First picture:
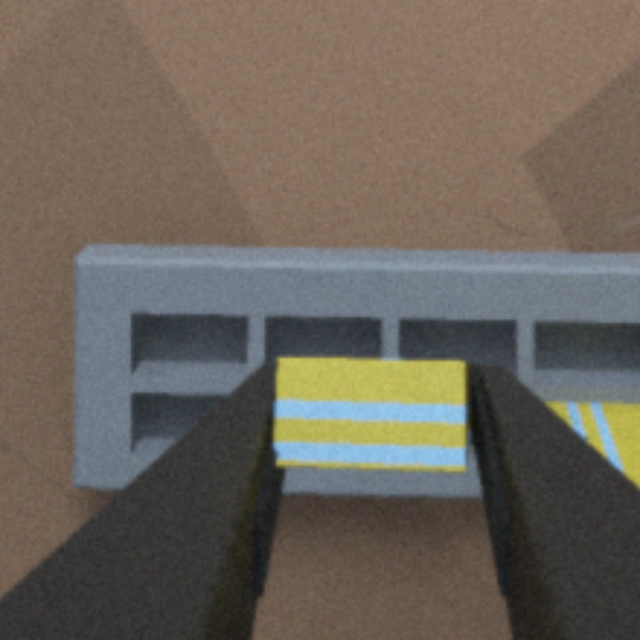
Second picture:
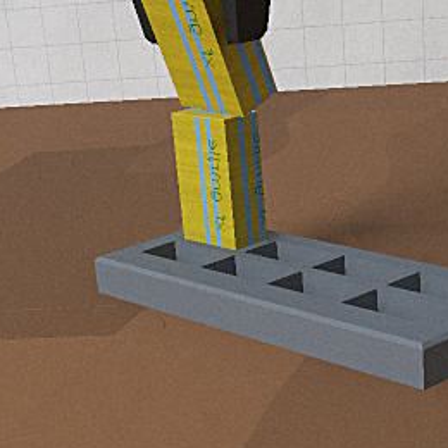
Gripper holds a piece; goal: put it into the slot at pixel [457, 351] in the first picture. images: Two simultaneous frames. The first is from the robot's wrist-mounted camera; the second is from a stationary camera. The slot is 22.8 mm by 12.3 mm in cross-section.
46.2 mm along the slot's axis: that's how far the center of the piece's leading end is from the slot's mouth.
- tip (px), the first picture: (397, 401)
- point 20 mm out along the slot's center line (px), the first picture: (460, 393)
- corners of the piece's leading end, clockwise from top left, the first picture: (326, 358), (470, 361), (471, 445), (323, 440)
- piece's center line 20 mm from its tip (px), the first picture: (386, 406)
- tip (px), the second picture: (228, 98)
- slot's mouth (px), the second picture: (246, 267)
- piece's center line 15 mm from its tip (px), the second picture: (208, 42)
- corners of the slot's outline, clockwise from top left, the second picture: (200, 267), (234, 255), (293, 268), (258, 281)
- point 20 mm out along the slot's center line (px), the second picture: (239, 192)
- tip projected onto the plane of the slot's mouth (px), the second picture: (245, 284)
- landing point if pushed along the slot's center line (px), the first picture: (404, 301)
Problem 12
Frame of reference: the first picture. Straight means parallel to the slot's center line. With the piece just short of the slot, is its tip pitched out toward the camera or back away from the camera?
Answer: Back away from the camera
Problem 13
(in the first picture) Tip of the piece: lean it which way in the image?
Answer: Left
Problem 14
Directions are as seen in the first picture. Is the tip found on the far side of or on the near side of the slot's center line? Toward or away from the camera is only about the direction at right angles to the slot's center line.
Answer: near side
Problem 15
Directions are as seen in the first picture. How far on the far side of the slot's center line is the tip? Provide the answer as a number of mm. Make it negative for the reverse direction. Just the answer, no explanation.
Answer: -9.4
